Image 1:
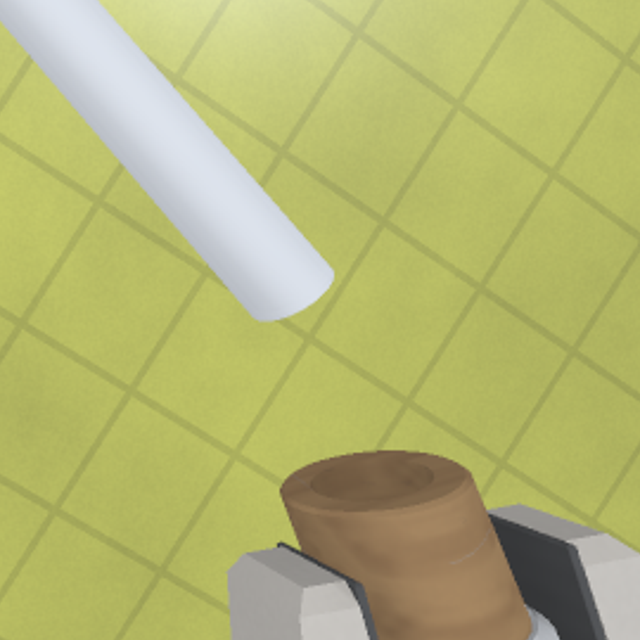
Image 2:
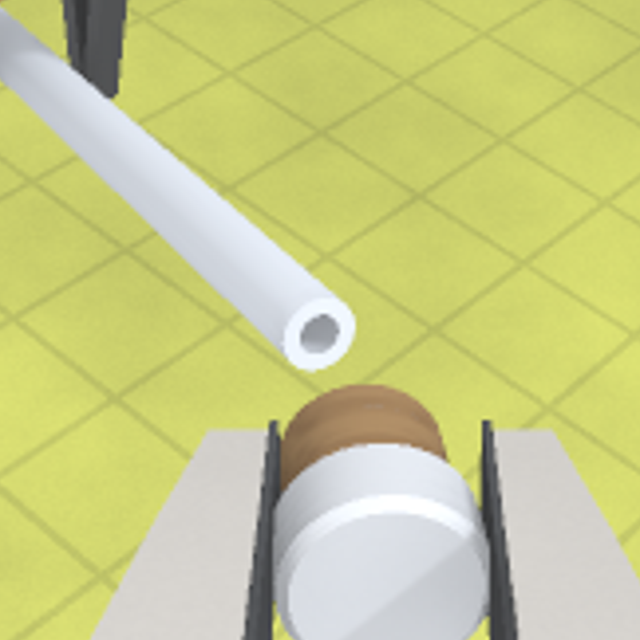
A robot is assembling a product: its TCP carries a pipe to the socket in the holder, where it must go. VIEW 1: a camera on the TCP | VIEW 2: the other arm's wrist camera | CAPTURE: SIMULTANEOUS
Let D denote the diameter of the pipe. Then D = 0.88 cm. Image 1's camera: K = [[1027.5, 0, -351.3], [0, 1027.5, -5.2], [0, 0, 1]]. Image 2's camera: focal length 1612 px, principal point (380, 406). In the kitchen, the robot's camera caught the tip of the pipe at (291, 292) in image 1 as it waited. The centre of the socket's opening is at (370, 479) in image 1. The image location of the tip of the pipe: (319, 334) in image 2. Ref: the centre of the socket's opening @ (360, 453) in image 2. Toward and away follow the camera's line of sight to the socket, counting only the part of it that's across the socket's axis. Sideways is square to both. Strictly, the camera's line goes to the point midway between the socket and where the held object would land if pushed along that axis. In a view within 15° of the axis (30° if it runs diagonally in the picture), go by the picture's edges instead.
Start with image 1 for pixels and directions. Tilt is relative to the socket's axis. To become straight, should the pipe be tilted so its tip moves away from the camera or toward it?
It should be tilted so its tip moves toward the camera.

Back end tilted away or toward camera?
toward

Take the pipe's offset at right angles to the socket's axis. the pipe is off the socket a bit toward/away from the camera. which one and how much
toward, 4.5 mm

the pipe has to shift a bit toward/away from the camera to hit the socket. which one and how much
away, 4.5 mm

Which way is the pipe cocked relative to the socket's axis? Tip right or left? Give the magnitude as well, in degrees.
Right, 19.0 degrees

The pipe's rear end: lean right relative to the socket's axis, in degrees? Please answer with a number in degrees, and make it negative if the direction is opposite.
-19.0
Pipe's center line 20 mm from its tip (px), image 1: (153, 132)
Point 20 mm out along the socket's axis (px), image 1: (291, 278)
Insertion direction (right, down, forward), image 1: [0.27, 0.94, -0.20]
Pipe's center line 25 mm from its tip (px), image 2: (226, 249)
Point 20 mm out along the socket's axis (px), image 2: (343, 361)
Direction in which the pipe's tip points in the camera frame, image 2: [0.48, 0.45, -0.75]
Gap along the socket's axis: 19.5 mm
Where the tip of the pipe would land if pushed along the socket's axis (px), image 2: (334, 423)
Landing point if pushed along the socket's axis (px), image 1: (371, 497)
